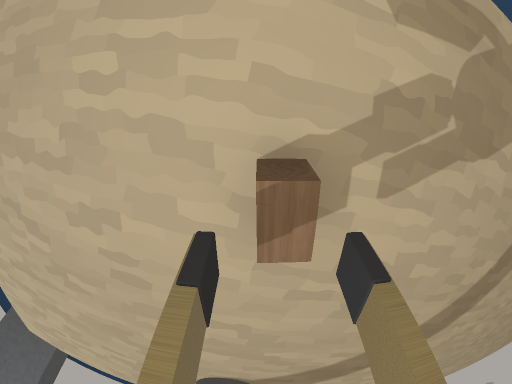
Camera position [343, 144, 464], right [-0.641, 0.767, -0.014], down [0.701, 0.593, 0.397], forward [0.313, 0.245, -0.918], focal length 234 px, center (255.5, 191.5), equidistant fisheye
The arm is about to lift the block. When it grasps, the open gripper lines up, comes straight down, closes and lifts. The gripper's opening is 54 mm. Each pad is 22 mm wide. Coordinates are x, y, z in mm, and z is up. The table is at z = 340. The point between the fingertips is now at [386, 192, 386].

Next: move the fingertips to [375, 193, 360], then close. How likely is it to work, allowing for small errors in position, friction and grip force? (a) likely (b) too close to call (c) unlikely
a

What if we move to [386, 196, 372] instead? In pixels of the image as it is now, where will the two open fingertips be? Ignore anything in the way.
[229, 241] and [337, 241]

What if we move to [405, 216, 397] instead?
[233, 318] and [343, 314]

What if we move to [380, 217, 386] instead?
[270, 275] and [378, 270]

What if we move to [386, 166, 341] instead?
[194, 181] and [288, 182]
